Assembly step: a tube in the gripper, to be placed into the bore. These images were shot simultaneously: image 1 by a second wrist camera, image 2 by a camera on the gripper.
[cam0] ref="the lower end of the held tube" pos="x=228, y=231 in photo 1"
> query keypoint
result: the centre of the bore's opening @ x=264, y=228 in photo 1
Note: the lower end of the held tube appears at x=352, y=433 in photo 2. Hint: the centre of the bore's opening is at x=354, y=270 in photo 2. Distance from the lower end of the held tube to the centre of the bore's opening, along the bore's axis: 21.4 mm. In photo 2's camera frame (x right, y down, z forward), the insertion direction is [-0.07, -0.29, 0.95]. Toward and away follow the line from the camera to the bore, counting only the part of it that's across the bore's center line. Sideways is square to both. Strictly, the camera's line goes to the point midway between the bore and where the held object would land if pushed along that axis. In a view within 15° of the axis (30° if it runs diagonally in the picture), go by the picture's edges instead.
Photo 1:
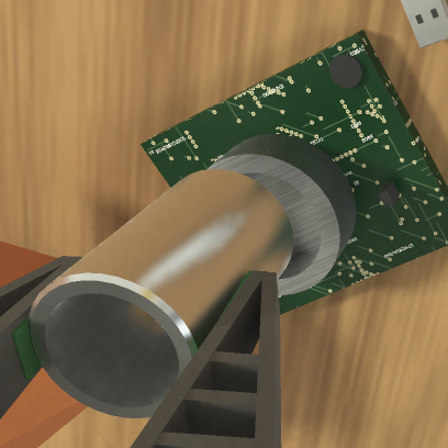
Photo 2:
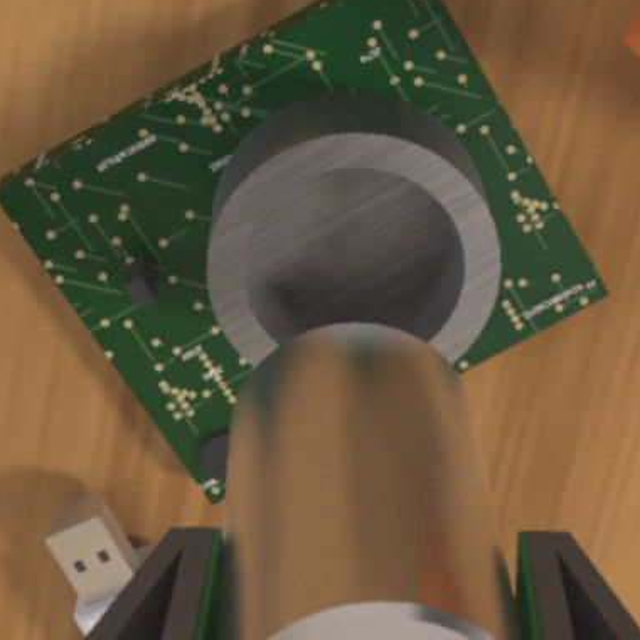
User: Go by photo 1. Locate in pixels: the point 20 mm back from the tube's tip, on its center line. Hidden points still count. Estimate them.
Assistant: x=185, y=276
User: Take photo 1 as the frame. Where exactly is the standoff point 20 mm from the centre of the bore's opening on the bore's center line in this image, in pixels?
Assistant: x=230, y=266
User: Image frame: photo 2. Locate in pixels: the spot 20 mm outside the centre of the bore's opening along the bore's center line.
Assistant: x=362, y=354
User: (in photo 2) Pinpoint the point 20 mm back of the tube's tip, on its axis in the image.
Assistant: x=361, y=548
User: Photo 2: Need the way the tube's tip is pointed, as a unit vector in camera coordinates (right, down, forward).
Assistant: [-0.07, -0.29, 0.95]
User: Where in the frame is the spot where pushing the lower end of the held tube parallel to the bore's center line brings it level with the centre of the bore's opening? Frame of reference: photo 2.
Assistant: x=345, y=336
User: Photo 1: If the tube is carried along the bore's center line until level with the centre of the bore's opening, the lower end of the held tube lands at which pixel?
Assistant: x=265, y=192
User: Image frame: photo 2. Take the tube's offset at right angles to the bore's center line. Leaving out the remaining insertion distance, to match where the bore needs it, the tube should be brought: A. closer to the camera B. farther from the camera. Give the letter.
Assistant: A
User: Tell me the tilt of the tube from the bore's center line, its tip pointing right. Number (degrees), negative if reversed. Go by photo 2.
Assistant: 0
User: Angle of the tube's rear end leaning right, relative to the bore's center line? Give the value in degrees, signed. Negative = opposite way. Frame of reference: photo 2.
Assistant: 0
